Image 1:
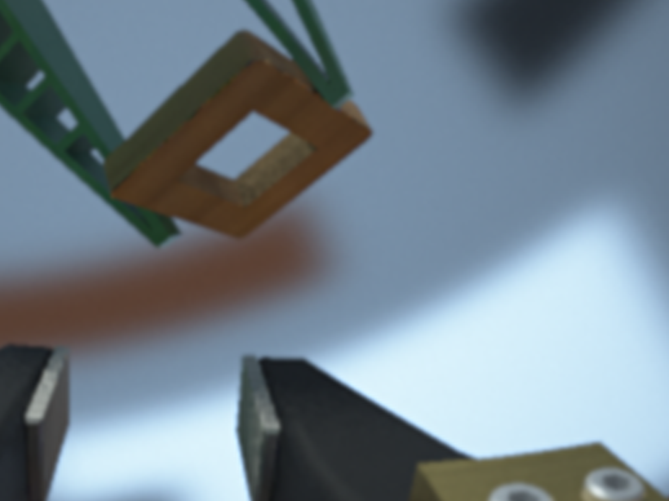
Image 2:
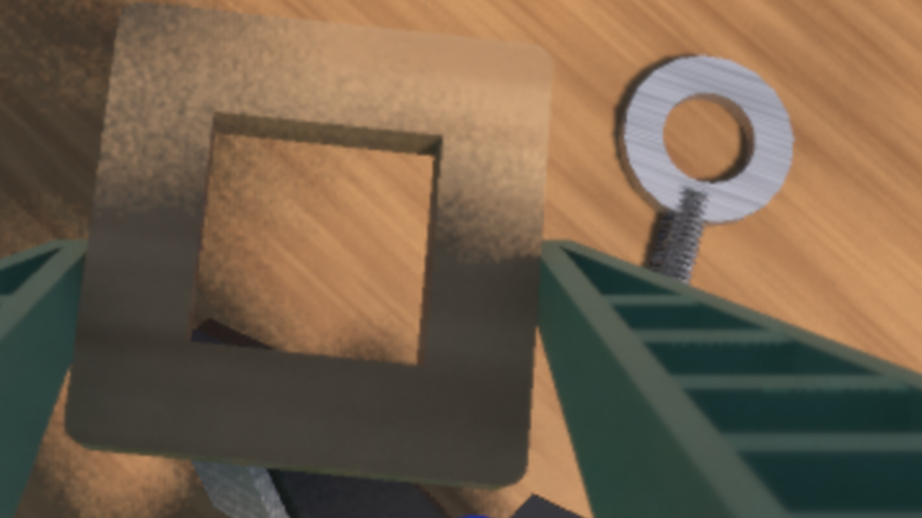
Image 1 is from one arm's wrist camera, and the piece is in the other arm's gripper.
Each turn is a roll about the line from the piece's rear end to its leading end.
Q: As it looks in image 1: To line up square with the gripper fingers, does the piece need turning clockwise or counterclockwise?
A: clockwise
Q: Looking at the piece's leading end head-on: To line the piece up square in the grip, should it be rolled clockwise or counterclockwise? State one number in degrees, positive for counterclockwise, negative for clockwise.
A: -5
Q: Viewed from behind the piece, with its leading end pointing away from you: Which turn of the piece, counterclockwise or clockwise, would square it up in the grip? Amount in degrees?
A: 5° counterclockwise
